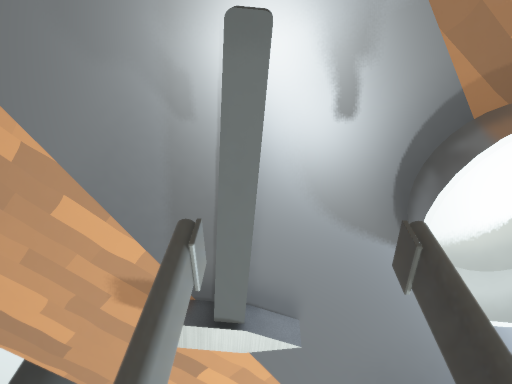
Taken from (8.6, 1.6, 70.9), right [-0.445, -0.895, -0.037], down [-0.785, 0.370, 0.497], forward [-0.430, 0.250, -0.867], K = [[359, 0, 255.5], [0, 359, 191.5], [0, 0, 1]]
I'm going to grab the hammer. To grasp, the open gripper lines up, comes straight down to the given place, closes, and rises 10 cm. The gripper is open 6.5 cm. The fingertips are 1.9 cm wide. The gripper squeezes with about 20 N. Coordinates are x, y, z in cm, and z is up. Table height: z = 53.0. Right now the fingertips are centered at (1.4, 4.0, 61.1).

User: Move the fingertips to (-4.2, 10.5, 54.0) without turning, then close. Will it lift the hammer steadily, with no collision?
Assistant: Yes
